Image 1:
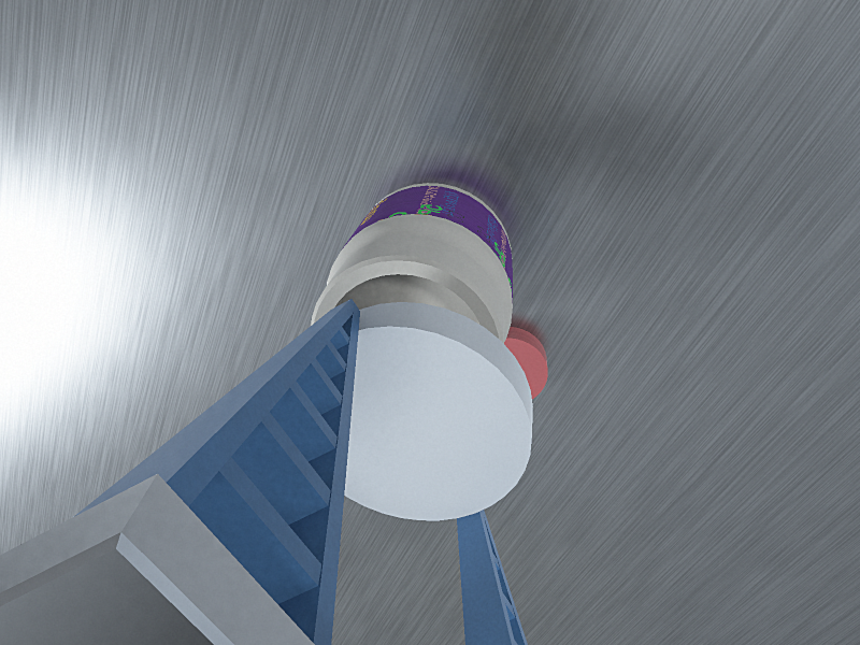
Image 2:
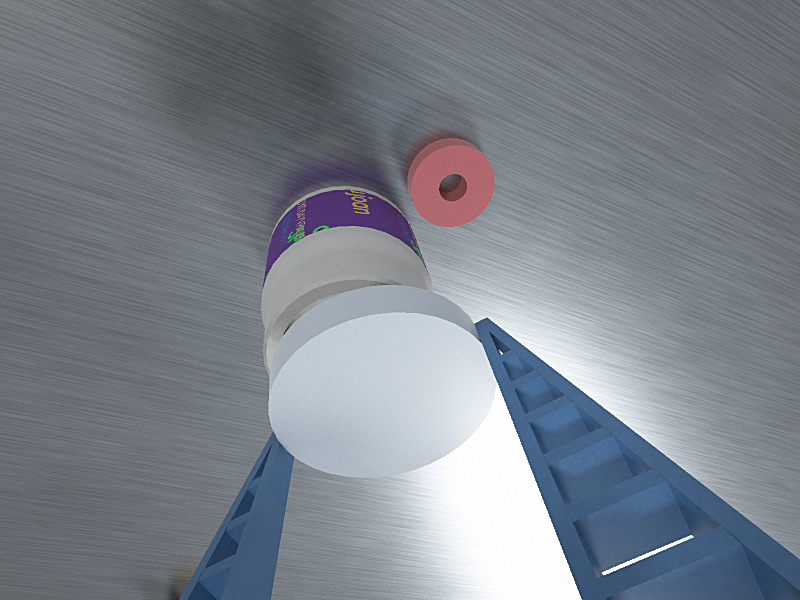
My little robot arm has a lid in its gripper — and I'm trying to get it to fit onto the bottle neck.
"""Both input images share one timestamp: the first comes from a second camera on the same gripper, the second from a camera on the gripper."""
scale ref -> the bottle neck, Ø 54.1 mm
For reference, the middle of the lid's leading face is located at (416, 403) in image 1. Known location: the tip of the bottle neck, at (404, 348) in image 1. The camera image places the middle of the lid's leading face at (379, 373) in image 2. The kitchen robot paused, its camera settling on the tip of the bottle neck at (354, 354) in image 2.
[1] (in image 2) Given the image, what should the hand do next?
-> Swing the lid's tail end 3.2° nearer to the camera, pivoting on its leading end. Shift the lid 6.4 mm to the left and 5.0 mm further from the camera. Then push it straight on.
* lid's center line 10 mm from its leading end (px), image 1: (408, 429)
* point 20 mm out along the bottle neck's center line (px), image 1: (391, 390)
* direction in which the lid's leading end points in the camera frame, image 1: [0.17, -0.49, 0.85]
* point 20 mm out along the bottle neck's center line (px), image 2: (359, 399)
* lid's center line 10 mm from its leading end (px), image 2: (385, 400)
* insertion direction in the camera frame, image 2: [-0.14, -0.53, 0.84]
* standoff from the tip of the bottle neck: 16.6 mm
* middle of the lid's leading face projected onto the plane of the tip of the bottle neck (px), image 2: (373, 337)
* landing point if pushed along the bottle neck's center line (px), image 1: (424, 368)
